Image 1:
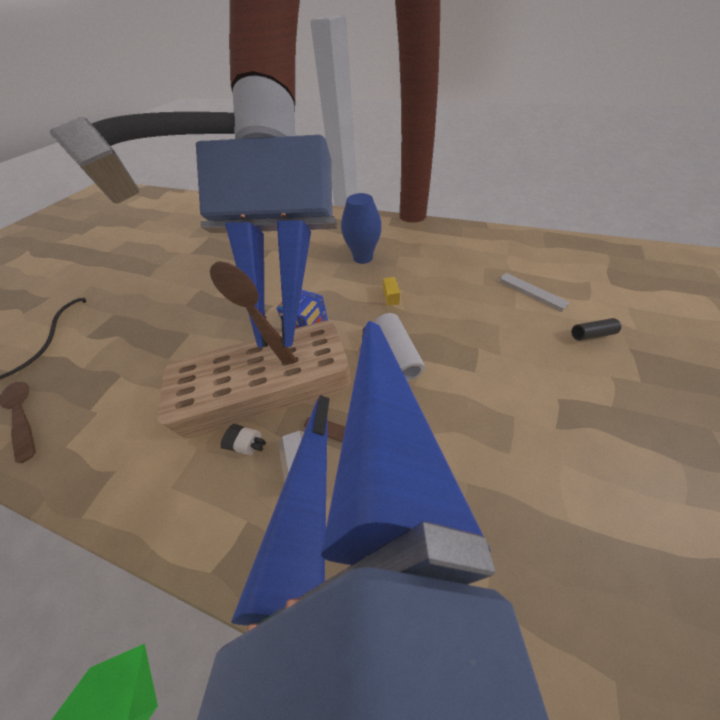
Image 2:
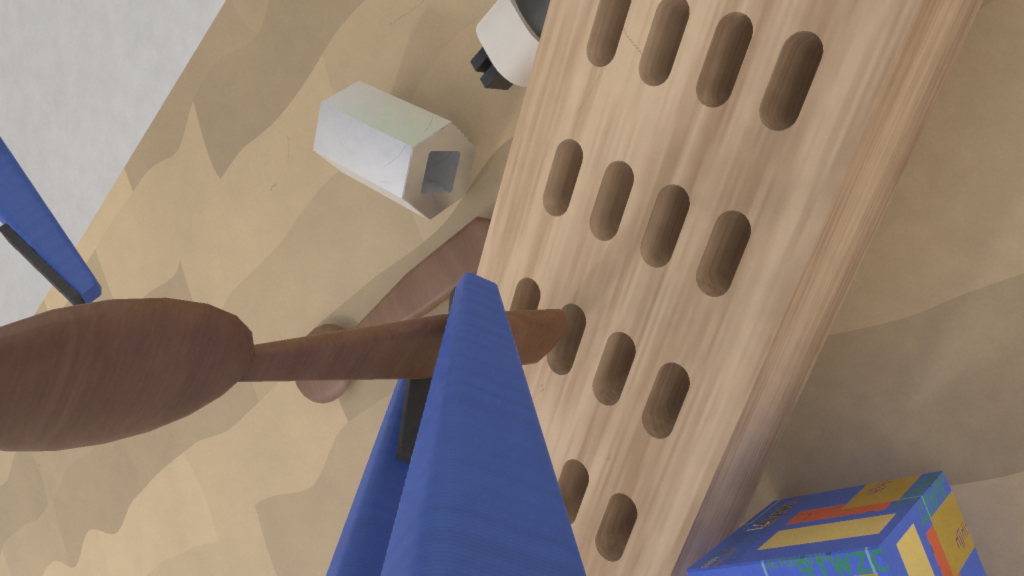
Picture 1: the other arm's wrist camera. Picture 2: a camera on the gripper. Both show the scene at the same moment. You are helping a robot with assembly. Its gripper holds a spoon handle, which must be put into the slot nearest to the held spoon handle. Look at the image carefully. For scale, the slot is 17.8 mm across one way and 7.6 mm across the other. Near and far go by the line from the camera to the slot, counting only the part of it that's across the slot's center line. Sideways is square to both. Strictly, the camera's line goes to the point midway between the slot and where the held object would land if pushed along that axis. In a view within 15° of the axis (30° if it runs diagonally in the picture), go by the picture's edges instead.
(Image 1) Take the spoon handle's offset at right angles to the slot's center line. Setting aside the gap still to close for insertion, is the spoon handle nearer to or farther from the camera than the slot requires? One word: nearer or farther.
nearer
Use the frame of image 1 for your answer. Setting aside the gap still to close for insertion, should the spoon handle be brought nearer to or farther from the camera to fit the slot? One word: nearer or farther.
farther
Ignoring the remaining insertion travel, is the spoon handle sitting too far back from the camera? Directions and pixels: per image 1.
No.
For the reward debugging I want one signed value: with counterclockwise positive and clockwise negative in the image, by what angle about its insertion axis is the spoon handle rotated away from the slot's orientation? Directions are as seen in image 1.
-16°
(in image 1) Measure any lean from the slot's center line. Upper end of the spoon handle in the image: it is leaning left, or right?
left
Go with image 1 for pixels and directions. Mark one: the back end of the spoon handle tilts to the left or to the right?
left
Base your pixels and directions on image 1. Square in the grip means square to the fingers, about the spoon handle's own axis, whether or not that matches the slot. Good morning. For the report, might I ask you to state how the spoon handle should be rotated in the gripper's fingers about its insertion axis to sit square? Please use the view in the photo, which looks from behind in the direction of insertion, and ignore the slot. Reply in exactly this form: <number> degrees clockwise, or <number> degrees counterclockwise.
4 degrees clockwise
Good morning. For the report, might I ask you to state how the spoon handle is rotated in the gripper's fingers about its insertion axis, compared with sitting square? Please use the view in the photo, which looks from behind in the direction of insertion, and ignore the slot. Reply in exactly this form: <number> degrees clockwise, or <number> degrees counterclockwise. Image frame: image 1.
4 degrees counterclockwise
